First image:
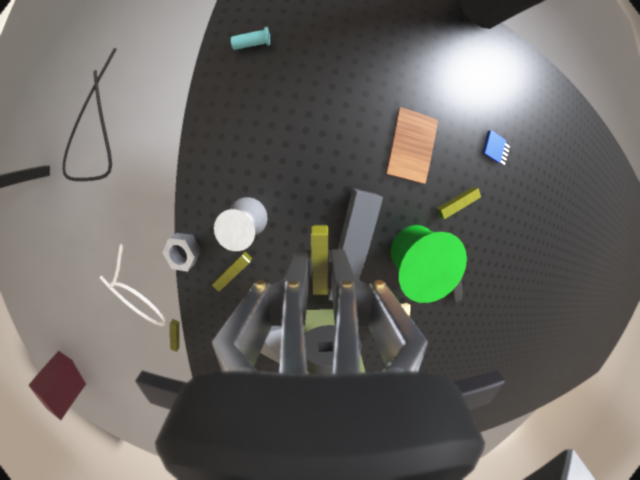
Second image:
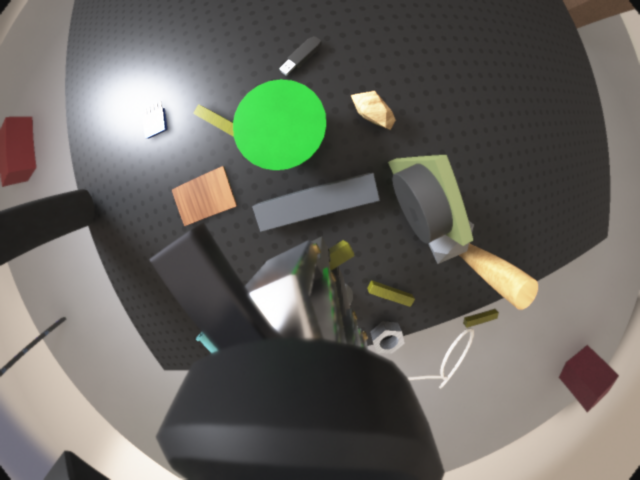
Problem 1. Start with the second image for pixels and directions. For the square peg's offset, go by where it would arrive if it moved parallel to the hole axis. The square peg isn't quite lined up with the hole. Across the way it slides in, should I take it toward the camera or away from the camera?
toward
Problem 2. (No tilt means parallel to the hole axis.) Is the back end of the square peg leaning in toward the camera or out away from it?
toward
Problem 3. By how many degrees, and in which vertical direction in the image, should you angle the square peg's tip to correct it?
6.1° down
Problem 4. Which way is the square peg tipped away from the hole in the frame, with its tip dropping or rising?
rising
